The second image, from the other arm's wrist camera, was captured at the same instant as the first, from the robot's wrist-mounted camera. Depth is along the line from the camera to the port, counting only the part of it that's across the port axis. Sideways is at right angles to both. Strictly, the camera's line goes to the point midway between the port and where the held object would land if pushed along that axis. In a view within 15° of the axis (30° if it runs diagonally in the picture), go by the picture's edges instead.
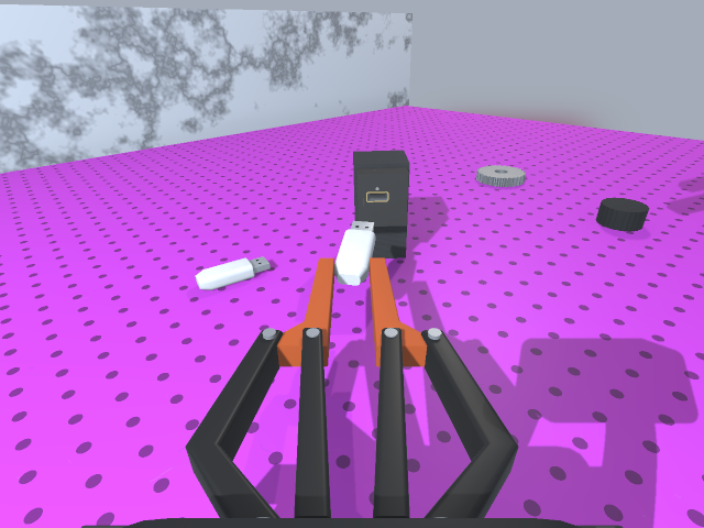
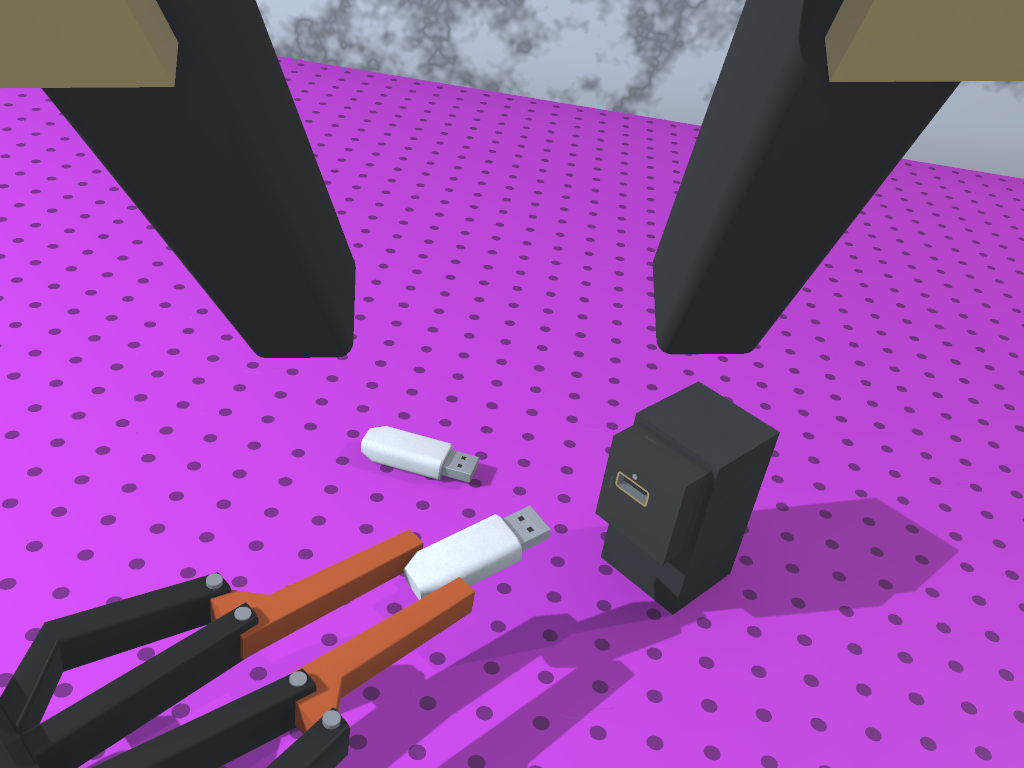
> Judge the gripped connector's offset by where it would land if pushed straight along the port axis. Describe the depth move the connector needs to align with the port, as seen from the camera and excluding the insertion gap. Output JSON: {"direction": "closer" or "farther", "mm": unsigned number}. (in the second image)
{"direction": "closer", "mm": 8.6}
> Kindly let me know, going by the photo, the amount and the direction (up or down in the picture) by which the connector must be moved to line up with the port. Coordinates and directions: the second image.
Down, 5.7 mm
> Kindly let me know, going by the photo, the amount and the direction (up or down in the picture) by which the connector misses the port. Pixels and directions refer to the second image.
Up, 5.7 mm
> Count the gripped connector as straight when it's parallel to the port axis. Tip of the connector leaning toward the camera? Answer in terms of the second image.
Yes
